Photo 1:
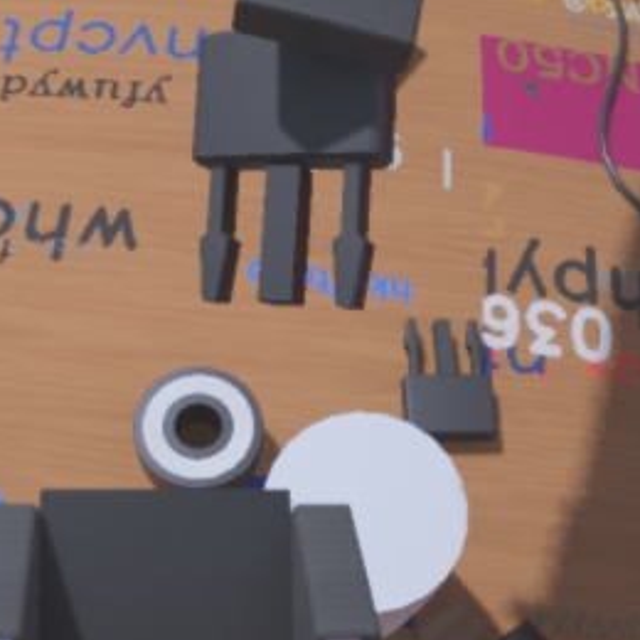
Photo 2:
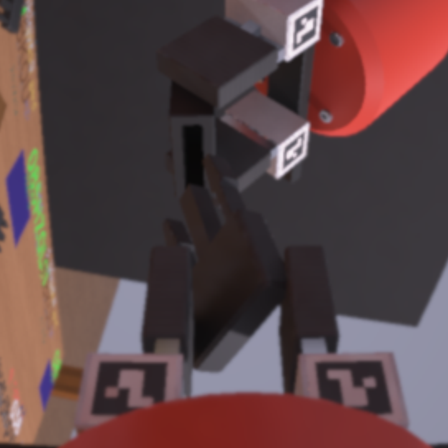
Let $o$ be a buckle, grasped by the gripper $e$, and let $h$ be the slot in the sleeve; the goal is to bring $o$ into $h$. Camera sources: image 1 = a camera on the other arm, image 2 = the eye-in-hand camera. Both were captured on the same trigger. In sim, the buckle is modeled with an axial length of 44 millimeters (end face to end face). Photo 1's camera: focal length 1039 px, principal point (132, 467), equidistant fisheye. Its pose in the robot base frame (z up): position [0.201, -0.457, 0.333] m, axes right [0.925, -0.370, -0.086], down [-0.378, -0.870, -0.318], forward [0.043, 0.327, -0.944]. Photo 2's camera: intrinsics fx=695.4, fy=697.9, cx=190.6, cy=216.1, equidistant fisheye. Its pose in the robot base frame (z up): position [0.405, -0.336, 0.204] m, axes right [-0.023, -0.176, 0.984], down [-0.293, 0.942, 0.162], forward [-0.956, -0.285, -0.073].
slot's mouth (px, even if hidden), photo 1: (164, 494)
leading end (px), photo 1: (281, 305)
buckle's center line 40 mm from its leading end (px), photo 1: (296, 56)
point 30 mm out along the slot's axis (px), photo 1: (163, 301)
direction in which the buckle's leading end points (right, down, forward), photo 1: [-0.07, 0.99, 0.09]
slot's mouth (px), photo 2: (193, 159)
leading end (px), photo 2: (192, 193)
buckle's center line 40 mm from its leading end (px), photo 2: (236, 317)
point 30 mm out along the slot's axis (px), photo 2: (190, 238)
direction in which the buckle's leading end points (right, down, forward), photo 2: [-0.24, -0.70, 0.68]
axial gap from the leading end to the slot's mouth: 29.2 mm
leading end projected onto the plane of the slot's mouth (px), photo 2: (195, 115)
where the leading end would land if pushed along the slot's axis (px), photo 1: (287, 493)
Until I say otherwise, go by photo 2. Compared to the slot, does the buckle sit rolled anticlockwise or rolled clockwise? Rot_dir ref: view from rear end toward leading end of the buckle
clockwise
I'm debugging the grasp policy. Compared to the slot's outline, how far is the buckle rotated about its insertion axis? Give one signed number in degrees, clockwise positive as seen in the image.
31°
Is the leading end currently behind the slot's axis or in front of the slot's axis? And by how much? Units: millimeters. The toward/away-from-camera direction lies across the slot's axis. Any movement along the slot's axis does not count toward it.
in front, 18.1 mm
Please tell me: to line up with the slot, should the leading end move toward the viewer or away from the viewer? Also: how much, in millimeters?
away, 18.1 mm
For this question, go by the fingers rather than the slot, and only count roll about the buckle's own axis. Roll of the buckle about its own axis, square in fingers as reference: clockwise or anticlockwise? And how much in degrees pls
clockwise, 30°
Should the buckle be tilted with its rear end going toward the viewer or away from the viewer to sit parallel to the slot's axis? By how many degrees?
away, 5°
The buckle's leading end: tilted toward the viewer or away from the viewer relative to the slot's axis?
away
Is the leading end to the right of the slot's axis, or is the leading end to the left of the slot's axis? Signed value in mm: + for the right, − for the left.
+0.1
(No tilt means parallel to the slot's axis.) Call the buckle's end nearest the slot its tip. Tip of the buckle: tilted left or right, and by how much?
Left by 15°
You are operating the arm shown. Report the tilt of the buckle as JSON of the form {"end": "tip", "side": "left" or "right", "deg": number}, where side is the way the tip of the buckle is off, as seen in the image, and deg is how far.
{"end": "tip", "side": "left", "deg": 15}
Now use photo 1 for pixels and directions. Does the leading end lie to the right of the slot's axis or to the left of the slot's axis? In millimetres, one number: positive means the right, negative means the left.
+18.0
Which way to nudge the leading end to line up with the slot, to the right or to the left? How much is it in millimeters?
left, 18.0 mm
